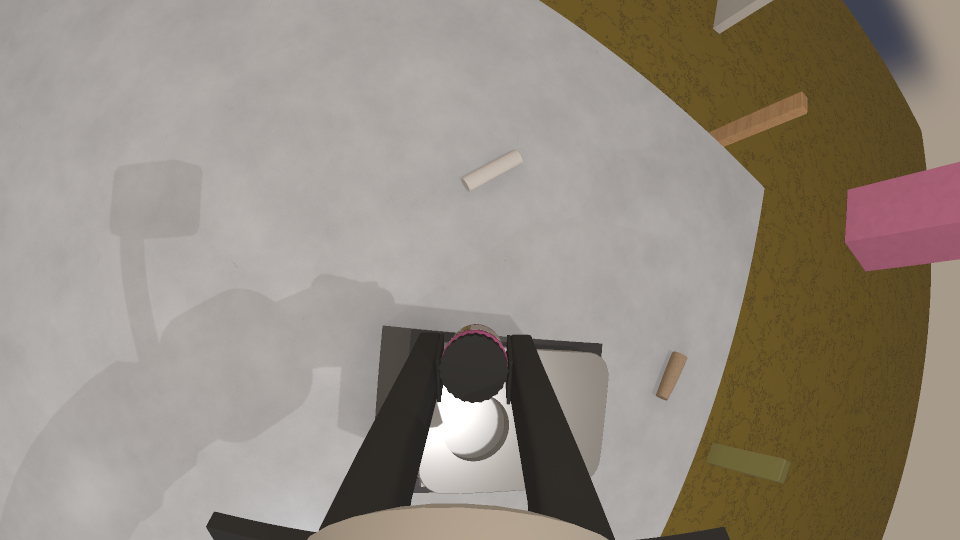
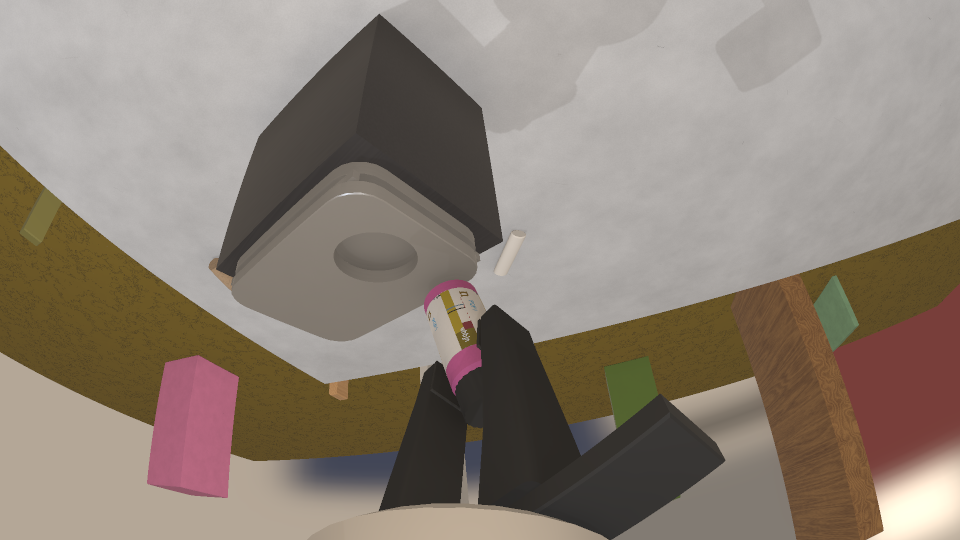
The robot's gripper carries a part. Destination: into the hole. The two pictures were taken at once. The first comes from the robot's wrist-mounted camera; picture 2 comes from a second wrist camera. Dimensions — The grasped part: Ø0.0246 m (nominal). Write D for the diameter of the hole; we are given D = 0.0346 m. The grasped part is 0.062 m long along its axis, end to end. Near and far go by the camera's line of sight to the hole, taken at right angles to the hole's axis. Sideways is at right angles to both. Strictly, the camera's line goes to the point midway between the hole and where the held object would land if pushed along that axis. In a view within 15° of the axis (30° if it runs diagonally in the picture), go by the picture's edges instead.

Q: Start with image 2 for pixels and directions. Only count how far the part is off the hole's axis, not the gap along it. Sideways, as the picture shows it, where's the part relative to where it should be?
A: Too far right
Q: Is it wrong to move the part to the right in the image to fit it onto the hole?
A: Yes
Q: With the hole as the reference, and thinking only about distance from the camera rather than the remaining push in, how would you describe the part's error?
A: Further from the camera than the target
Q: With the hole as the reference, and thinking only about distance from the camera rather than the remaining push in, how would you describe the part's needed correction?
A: Closer to the camera
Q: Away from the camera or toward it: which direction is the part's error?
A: Away from the camera.
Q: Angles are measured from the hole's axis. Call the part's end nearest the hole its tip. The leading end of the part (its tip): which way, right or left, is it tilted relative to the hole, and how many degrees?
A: Left, 11°
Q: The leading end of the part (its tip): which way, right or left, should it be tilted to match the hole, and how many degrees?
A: Right, 11°
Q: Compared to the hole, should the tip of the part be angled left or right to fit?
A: Right.
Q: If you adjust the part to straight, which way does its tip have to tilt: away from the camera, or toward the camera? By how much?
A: Toward the camera, 18 degrees
